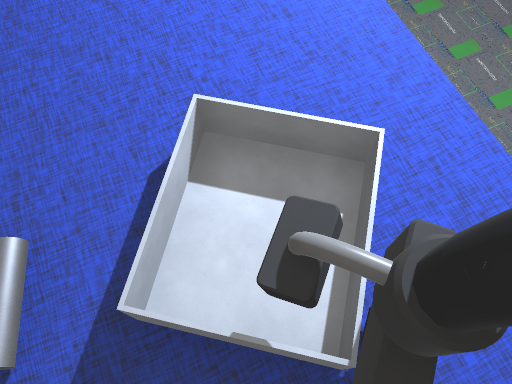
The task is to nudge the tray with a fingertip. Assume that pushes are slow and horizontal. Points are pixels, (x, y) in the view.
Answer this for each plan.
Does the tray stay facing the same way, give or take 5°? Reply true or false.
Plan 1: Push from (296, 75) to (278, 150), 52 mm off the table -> true
